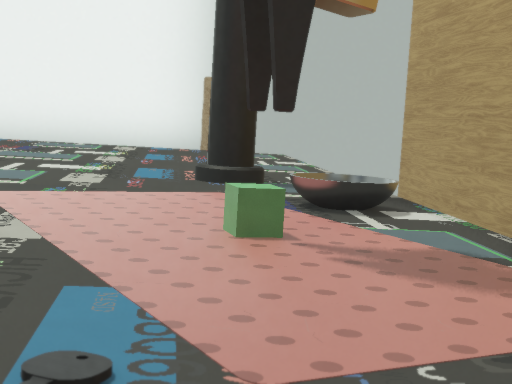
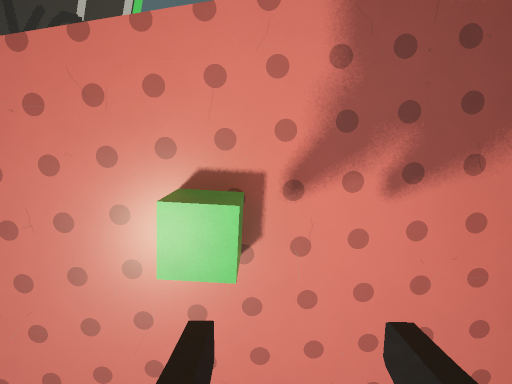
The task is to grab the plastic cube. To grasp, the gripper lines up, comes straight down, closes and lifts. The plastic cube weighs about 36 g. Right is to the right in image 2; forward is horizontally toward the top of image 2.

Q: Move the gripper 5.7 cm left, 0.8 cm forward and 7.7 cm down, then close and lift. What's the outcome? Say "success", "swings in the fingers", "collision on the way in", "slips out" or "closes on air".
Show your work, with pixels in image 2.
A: Open fingertips: (124, 225) and (209, 225)
Their height above the table: 1.0 cm
Way in: a finger hits the plastic cube at (211, 230).
Answer: collision on the way in
